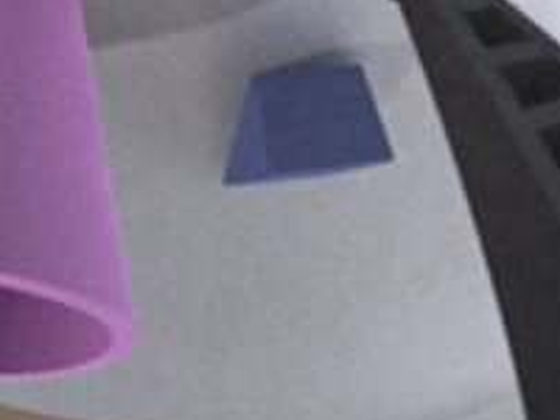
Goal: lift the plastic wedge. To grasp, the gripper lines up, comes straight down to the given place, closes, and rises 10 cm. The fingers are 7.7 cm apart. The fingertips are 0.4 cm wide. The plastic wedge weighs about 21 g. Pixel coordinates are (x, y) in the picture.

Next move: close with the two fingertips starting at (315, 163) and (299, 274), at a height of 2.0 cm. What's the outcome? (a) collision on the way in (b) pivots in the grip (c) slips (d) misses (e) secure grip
a
